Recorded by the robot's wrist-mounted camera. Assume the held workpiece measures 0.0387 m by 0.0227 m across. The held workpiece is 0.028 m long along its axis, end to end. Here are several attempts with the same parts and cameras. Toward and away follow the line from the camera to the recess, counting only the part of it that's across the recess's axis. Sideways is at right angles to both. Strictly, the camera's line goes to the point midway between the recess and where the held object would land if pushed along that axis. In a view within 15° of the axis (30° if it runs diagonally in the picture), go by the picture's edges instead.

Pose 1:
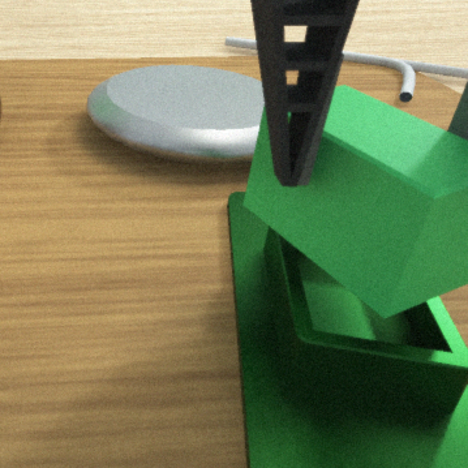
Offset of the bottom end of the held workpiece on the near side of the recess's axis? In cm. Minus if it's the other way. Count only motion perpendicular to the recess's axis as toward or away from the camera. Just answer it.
-0.14

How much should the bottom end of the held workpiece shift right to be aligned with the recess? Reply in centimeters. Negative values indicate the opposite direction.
+0.40

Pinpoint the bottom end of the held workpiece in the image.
[343, 243]

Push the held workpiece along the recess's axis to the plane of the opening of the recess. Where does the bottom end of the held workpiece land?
[337, 263]

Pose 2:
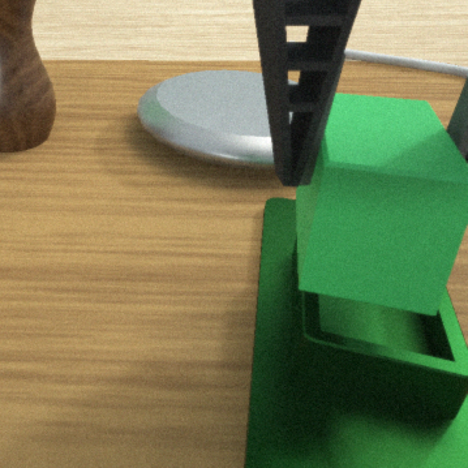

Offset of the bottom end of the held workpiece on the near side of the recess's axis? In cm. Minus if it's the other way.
+0.60

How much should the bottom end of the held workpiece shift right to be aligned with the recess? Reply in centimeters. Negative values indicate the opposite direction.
+0.57

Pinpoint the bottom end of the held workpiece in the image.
[353, 247]

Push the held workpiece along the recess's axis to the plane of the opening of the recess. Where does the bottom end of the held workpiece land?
[341, 287]

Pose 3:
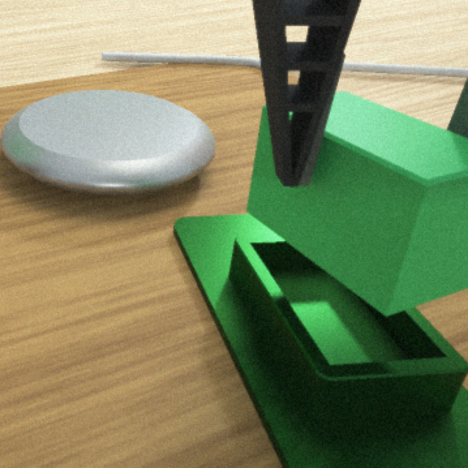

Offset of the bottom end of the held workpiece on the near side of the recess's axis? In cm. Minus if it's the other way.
+0.01

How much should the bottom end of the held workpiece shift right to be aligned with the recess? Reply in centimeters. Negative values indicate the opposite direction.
+0.01

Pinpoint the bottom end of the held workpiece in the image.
[347, 247]

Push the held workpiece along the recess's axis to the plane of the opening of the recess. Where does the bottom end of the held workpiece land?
[335, 292]

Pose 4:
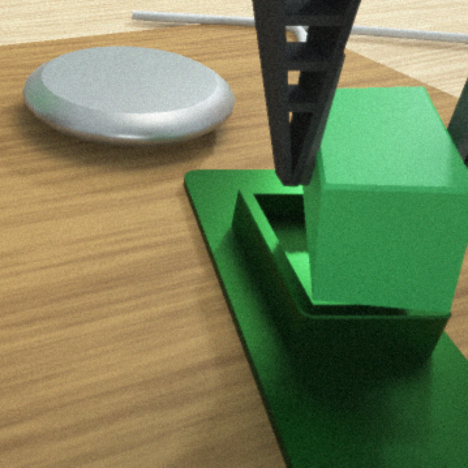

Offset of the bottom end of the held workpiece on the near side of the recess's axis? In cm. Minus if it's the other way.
+0.42

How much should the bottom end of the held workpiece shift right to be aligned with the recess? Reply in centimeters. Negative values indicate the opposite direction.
-0.64

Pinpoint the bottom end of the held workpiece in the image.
[364, 242]

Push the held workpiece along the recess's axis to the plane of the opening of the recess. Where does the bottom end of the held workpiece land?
[357, 261]

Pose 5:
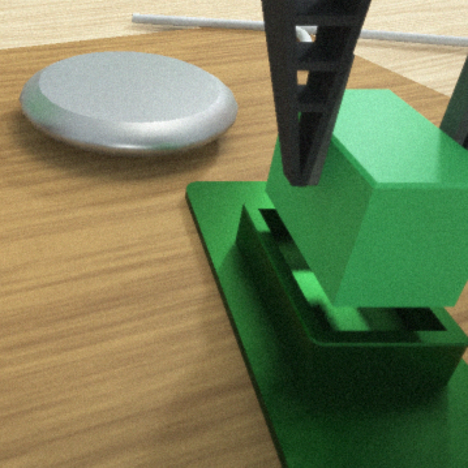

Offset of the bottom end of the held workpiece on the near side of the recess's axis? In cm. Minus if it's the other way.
0.00

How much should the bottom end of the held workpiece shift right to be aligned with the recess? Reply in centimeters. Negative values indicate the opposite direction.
0.00

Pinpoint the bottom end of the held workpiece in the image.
[345, 243]

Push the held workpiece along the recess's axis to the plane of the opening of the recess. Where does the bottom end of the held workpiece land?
[339, 261]

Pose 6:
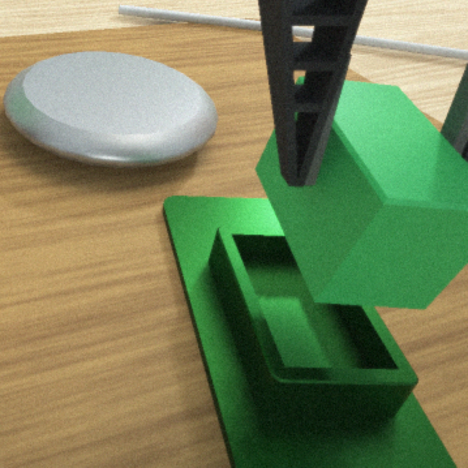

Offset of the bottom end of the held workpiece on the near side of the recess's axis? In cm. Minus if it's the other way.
-0.29

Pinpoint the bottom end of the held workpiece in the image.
[328, 233]

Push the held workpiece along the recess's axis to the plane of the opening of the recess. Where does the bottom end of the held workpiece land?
[306, 285]

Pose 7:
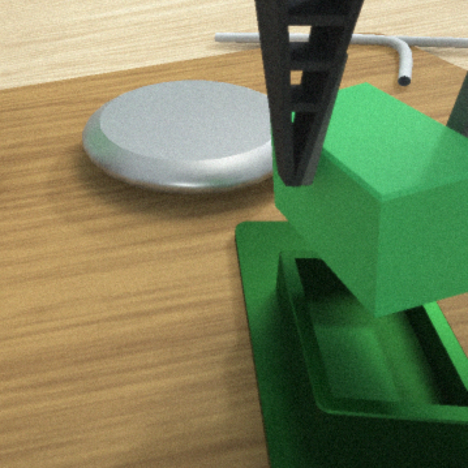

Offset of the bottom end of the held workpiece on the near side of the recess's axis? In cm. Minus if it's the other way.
-0.87

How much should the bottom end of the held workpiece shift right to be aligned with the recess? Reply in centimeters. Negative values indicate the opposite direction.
+0.35

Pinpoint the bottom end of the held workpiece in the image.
[368, 242]

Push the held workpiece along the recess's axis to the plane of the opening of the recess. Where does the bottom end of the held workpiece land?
[358, 289]

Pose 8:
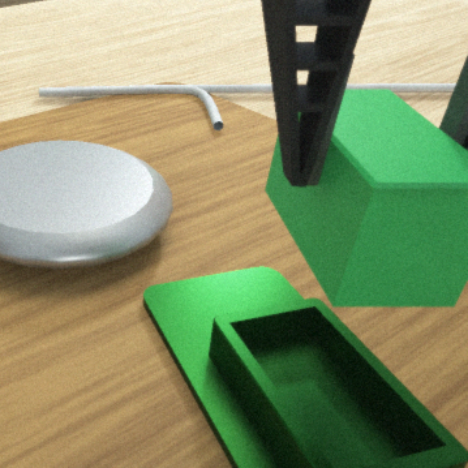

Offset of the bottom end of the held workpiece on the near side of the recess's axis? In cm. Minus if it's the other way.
-1.34

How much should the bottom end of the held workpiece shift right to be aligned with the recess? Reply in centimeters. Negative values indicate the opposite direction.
+0.26

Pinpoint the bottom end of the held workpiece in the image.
[345, 243]

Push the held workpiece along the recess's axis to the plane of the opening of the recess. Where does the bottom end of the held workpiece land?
[322, 333]
